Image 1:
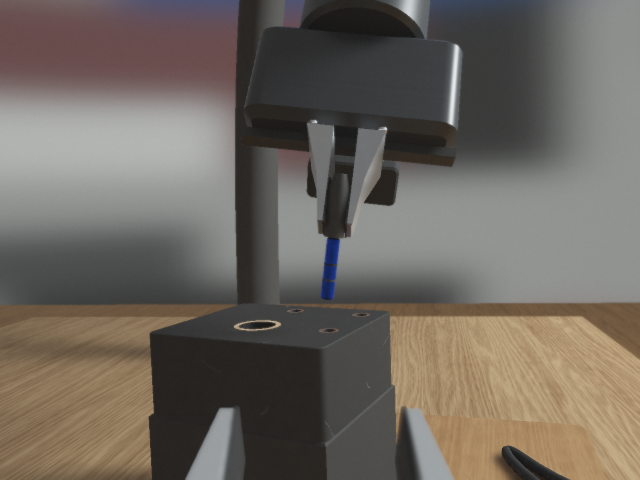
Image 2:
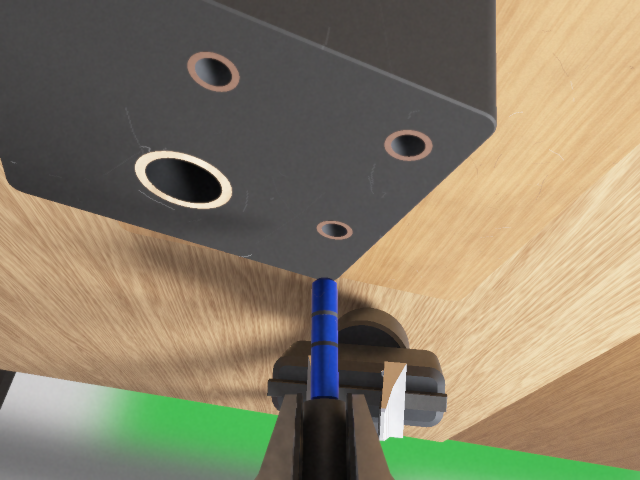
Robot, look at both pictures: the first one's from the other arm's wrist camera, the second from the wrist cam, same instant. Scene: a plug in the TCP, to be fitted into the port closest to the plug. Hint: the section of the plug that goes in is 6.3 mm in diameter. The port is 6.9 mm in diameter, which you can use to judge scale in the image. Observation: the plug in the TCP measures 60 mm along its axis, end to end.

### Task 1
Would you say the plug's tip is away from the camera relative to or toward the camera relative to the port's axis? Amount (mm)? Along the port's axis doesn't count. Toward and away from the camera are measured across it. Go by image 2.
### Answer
Toward, 0.5 mm

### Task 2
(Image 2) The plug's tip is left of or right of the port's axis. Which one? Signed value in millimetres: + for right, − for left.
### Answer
-0.5

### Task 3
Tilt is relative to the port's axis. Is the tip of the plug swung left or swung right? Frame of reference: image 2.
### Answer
It's swung left.

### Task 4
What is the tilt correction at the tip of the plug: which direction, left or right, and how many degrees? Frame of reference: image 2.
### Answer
Right, 8°

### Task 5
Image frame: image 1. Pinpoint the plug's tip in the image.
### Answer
[326, 299]

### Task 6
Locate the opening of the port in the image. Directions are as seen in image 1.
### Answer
[328, 330]

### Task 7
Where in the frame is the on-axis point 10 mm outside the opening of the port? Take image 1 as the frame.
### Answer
[328, 310]

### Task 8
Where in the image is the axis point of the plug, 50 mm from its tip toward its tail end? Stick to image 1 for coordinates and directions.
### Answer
[338, 195]

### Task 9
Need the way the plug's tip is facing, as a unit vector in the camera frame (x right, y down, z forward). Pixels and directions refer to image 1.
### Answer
[-0.11, 0.99, 0.09]

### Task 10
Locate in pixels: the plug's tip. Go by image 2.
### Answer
[324, 281]

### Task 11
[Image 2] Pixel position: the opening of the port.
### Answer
[334, 230]

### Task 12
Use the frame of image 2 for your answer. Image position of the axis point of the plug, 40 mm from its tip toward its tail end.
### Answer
[324, 450]

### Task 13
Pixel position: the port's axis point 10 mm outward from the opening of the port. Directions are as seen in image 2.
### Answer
[329, 263]

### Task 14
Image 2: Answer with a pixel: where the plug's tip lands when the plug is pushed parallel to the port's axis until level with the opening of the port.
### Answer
[332, 229]

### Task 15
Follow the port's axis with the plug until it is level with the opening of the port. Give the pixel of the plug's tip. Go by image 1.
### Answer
[327, 330]
